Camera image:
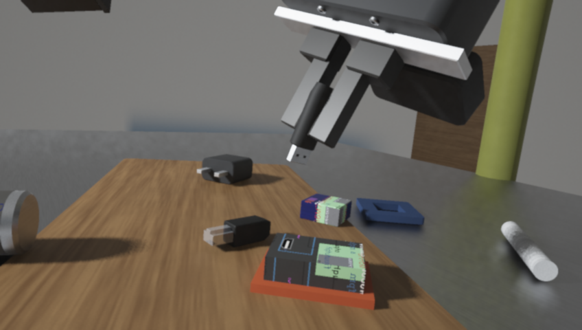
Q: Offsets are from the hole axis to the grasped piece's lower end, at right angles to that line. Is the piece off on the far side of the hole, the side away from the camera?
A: Yes
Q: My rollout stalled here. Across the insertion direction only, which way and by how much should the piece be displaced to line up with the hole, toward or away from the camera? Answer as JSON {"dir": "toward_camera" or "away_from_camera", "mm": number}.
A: {"dir": "toward_camera", "mm": 4.3}
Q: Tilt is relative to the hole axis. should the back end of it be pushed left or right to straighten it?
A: left
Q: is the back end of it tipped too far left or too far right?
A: right
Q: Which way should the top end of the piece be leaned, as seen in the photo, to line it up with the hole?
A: Left
